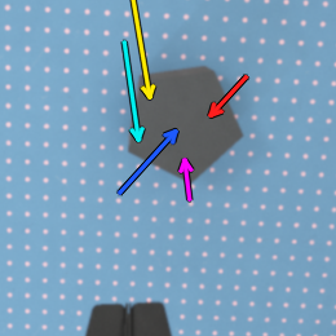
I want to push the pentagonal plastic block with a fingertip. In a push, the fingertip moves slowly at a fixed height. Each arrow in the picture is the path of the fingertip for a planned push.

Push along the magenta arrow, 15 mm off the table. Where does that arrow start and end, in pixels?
From (189, 199) to (184, 160)

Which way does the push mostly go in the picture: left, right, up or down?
up

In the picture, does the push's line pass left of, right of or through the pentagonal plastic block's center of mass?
Through it

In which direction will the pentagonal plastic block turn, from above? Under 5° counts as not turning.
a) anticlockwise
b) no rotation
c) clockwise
b
